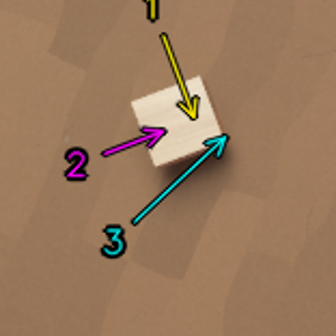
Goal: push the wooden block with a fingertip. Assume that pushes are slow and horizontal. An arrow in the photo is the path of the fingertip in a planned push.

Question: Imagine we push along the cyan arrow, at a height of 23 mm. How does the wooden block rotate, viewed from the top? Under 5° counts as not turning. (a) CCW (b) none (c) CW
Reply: a
